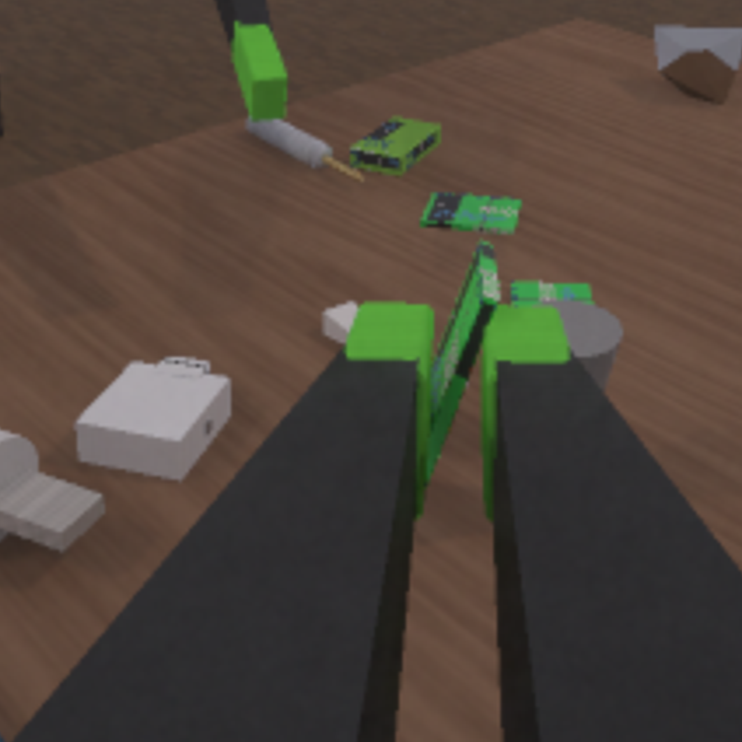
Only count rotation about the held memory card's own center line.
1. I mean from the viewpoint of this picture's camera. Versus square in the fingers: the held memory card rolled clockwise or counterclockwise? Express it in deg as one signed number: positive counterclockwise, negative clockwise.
-20
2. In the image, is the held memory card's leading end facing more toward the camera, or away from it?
away
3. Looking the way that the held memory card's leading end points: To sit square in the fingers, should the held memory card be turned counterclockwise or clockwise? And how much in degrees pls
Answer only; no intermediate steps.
counterclockwise, 20°
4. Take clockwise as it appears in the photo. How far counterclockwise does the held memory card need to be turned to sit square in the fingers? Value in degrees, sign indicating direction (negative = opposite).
20
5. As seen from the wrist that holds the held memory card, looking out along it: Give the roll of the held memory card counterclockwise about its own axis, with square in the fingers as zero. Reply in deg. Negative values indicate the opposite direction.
-20
